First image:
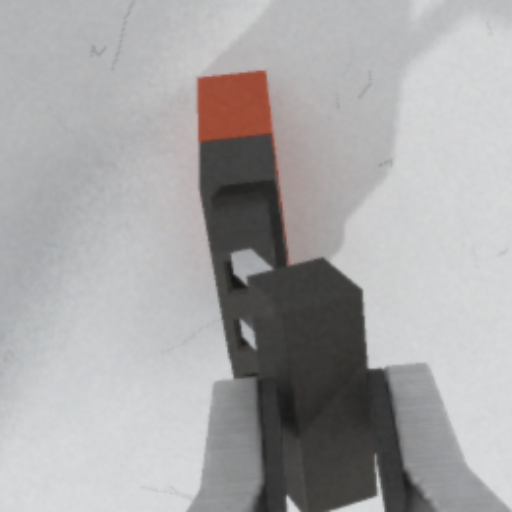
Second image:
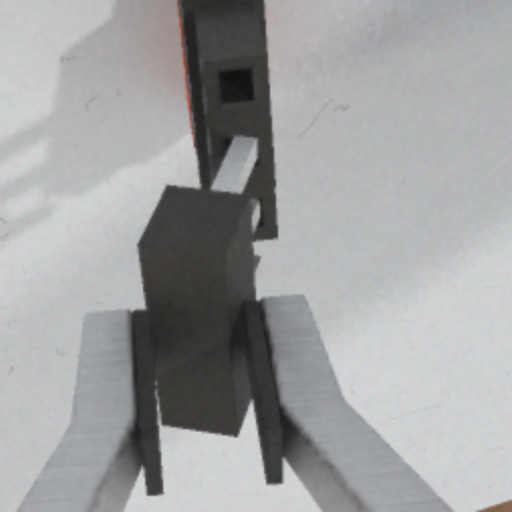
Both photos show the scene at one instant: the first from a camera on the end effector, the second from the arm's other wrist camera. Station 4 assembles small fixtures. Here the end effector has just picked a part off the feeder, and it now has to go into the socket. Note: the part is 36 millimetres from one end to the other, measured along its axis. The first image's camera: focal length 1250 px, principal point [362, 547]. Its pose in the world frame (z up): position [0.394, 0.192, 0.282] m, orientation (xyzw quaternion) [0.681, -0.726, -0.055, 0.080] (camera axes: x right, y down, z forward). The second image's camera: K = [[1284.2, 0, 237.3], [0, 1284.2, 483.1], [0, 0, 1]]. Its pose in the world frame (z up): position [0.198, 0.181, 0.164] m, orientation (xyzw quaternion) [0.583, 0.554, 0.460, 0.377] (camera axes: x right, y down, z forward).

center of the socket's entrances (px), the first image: [254, 333]
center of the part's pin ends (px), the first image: [250, 324]
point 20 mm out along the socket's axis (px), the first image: [257, 395]
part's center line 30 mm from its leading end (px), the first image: [318, 393]
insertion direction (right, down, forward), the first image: [-0.09, -0.66, 0.74]
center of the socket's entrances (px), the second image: [242, 154]
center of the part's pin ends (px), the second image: [249, 206]
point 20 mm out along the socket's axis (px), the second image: [254, 214]
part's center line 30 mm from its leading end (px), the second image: [201, 321]
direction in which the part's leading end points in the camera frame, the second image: [0.25, -0.73, 0.63]
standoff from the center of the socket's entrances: 6.8 mm
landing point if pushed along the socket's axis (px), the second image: [245, 187]
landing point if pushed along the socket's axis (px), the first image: [249, 304]

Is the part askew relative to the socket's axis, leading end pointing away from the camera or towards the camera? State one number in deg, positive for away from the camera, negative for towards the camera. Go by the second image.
-4

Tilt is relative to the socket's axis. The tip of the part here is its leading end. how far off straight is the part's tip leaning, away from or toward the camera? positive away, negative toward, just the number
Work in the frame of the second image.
-4°

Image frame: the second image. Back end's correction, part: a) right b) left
a

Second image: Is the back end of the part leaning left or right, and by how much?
Left, 21°

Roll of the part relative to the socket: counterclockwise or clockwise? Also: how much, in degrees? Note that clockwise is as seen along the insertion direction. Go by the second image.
clockwise, 2 deg

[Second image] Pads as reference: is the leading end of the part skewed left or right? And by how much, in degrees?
right, 20 deg

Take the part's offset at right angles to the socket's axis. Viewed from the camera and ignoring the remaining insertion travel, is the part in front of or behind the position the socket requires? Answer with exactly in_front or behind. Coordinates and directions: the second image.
behind

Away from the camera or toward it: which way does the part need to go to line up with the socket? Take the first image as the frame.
away

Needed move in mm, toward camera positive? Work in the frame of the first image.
-6.2 mm
